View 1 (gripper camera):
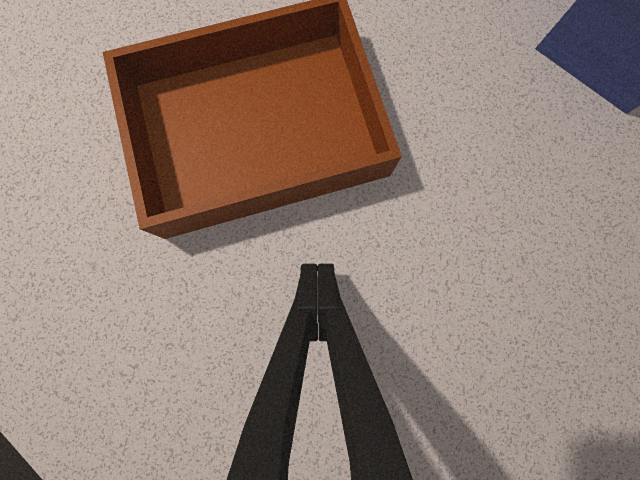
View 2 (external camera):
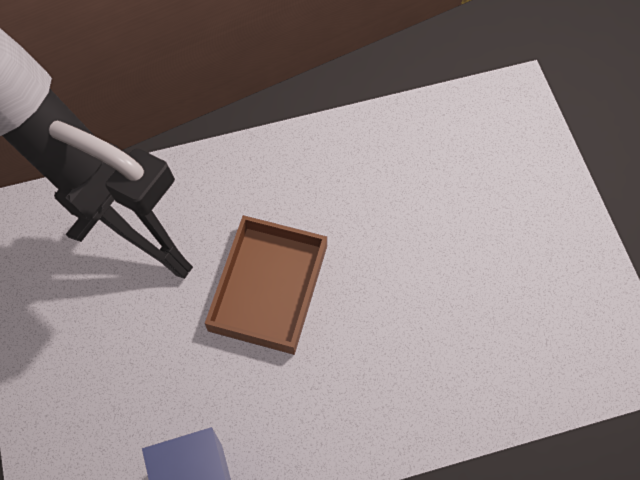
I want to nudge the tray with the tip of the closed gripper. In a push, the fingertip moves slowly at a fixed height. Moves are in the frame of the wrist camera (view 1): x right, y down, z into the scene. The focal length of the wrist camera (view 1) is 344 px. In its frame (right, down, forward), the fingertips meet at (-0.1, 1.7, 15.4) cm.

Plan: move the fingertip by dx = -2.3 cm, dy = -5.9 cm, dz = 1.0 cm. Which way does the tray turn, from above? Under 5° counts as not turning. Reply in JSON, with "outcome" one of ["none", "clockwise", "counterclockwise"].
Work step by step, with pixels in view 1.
The push goes from (317, 278) to (269, 151).
In view 1, it goes mostly up.
The center of mass is at (255, 121).
The push's line passes through the center of mass.
Pushing up, through the center of mass, slides it with almost no turn.
Answer: {"outcome": "none"}

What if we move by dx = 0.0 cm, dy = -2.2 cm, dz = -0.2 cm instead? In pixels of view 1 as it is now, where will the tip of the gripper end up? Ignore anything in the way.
(317, 228)

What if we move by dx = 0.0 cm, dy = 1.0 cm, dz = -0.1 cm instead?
(317, 301)
